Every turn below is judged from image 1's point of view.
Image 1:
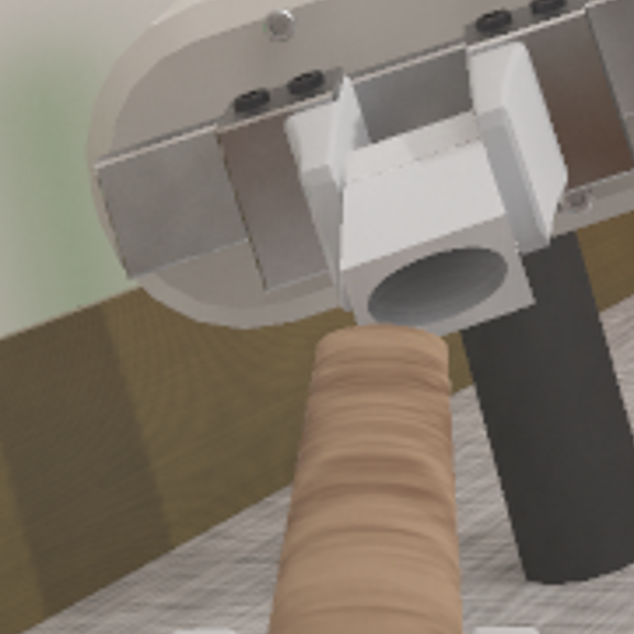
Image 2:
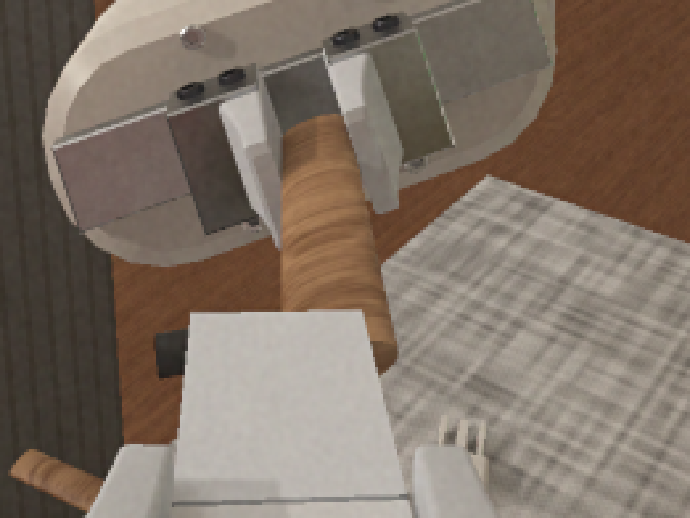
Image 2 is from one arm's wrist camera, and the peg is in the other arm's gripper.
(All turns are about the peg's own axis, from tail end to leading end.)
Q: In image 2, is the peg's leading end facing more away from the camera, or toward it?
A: Toward
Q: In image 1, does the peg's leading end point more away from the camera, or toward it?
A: Away
